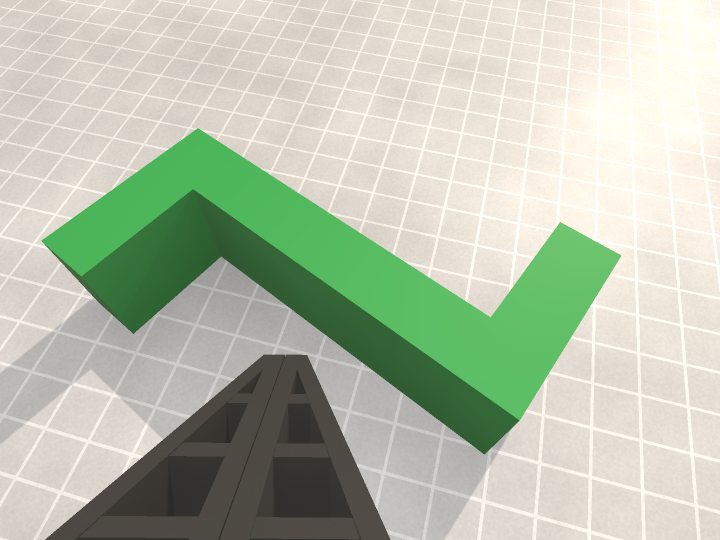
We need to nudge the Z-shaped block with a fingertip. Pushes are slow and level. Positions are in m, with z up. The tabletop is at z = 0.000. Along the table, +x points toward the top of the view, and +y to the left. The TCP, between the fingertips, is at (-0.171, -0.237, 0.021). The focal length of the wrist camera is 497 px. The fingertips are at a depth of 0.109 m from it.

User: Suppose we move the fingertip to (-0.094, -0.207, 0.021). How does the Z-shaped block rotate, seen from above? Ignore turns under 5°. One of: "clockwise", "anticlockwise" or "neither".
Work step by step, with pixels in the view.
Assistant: The push goes from (286, 384) to (205, 136).
In the view, it goes mostly up.
The center of mass is at (332, 281). Projected to the push's height, it's at (331, 269).
The push's line passes left of the center of mass.
Pushing up, left of the center of mass, turns it clockwise.
Answer: clockwise
